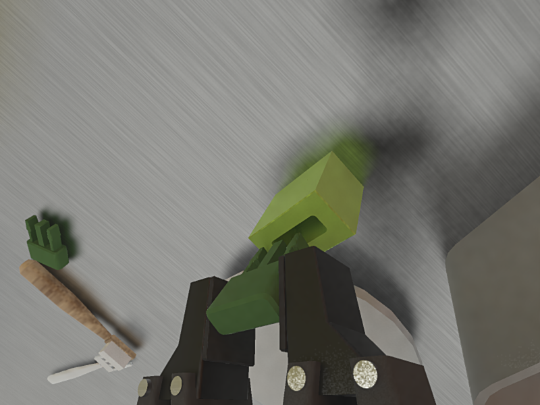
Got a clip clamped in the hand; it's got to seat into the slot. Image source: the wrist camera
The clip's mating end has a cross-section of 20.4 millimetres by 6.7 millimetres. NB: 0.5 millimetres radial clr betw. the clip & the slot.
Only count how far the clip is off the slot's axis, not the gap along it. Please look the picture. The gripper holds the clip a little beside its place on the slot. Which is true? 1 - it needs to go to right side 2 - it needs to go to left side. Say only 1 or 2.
1
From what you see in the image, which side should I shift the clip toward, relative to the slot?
The right
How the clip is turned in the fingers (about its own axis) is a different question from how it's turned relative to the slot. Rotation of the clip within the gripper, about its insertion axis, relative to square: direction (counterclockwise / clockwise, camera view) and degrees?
counterclockwise, 3.4°
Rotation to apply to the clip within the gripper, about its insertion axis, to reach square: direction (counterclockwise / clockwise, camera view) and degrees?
clockwise, 3.4°
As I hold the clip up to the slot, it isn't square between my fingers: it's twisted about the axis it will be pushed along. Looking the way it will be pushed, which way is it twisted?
Counterclockwise
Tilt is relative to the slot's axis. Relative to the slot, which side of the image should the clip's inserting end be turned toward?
Left
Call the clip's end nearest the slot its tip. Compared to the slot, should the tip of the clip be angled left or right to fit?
Left.
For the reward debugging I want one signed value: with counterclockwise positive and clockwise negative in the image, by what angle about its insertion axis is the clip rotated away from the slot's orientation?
-9.6°
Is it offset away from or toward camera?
Away
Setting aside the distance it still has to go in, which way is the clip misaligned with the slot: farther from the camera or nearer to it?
Farther
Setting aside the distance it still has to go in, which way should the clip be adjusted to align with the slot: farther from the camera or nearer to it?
Nearer
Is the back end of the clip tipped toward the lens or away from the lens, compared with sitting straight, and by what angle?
Toward the lens, 2.1°
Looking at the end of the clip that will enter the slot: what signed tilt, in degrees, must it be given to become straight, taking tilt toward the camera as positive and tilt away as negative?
2.1°
